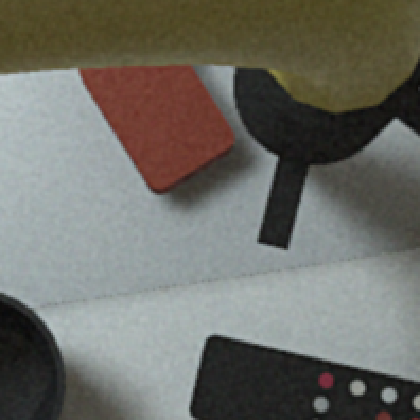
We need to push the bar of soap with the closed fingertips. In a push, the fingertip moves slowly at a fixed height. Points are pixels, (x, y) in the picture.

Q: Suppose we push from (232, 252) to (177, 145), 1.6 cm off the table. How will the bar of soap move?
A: It slides along with almost no turn.
